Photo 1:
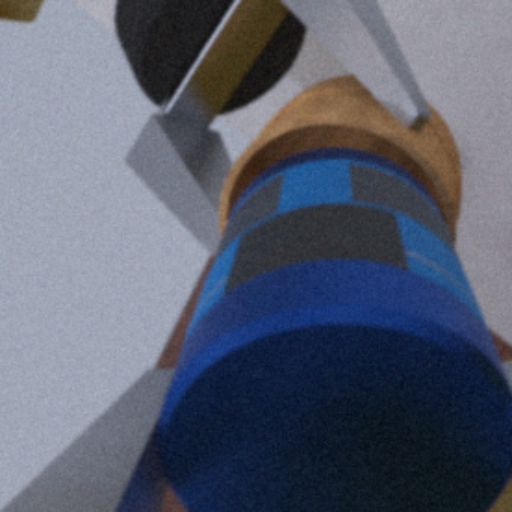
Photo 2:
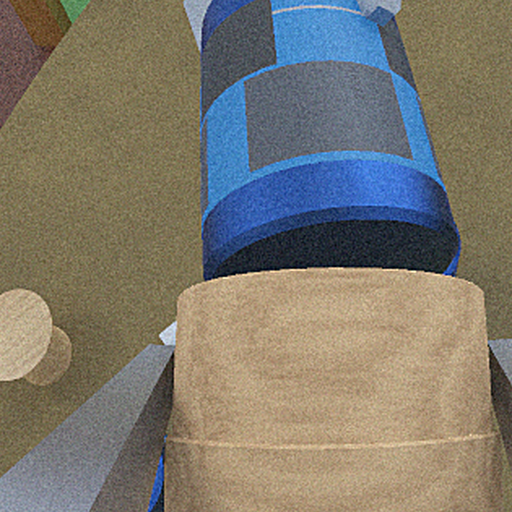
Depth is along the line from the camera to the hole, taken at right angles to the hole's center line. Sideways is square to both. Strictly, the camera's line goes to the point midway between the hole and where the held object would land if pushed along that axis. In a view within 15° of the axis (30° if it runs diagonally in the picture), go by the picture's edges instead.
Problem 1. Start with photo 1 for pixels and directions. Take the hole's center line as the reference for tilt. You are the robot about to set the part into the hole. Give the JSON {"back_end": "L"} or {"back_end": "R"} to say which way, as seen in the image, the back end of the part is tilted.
{"back_end": "R"}
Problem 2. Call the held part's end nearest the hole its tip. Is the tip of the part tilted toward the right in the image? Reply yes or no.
no
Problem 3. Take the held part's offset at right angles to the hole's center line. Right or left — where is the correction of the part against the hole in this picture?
Left
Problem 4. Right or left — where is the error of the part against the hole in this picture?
Right
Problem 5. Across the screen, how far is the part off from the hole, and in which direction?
3 mm to the right
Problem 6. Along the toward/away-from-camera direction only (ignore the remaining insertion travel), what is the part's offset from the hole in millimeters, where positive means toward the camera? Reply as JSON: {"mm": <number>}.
{"mm": -2}
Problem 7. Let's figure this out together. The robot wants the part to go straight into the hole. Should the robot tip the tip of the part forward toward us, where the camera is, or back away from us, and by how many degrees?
Forward toward us, 4 degrees.
